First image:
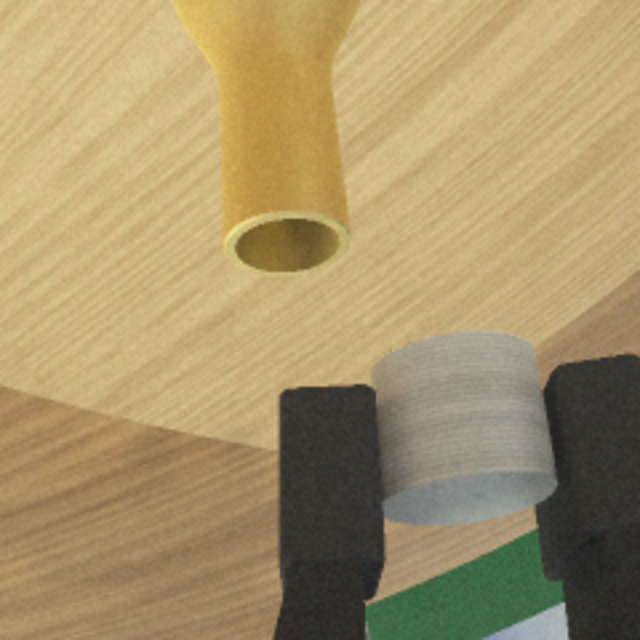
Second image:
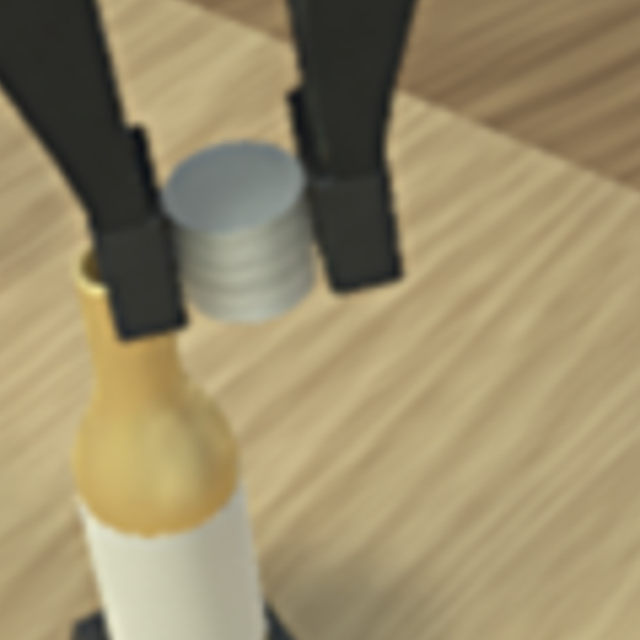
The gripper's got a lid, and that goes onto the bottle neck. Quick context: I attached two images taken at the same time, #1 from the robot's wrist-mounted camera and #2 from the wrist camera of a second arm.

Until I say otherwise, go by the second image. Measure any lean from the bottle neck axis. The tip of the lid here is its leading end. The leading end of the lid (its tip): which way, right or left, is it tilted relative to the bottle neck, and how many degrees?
Right, 3°
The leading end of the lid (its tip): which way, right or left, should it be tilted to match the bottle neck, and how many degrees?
Left, 3°
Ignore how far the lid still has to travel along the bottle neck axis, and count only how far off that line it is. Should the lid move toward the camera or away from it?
away
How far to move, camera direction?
14.6 mm away from the camera.
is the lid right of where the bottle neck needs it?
yes
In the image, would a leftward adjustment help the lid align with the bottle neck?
Yes
